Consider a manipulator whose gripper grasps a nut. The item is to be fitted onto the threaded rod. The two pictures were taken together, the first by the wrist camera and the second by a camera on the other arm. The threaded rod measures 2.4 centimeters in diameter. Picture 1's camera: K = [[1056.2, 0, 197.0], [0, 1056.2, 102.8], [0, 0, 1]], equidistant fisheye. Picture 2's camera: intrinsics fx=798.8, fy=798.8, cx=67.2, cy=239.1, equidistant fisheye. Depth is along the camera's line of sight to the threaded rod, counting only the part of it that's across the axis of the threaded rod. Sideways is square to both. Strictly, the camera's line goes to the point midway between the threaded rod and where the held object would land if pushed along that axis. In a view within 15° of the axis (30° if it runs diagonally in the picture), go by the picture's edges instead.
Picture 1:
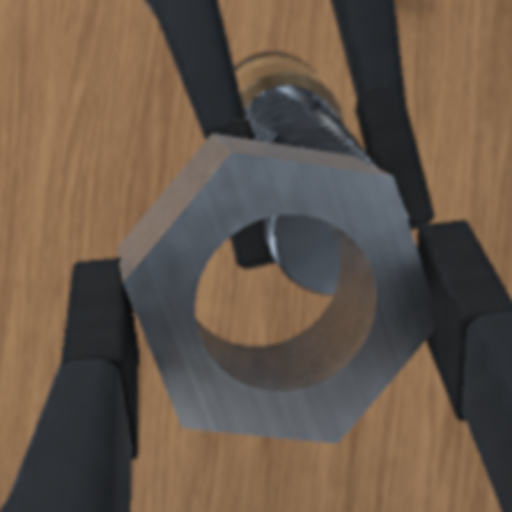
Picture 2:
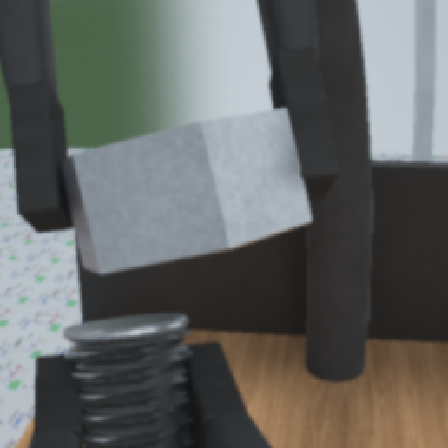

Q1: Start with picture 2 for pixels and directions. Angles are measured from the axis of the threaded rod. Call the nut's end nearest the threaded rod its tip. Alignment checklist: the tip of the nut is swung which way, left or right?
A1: right

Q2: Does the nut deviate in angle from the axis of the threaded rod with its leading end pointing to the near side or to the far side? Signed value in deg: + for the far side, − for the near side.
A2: 4
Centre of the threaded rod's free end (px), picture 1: [339, 232]
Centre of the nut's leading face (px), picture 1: [260, 268]
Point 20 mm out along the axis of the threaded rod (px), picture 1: [360, 271]
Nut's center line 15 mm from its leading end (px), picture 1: [279, 294]
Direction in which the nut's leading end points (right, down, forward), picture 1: [-0.12, -0.09, 0.99]
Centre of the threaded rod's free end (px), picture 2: [124, 321]
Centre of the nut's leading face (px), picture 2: [193, 246]
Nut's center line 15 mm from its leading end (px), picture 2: [175, 166]
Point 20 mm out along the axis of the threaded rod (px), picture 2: [112, 213]
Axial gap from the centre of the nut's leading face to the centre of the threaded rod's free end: 12.1 mm
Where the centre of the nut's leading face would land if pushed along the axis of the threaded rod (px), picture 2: [201, 313]
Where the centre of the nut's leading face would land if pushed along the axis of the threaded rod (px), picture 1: [254, 244]

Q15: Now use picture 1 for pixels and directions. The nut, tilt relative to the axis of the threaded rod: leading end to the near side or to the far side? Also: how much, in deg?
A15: 2 degrees to the far side
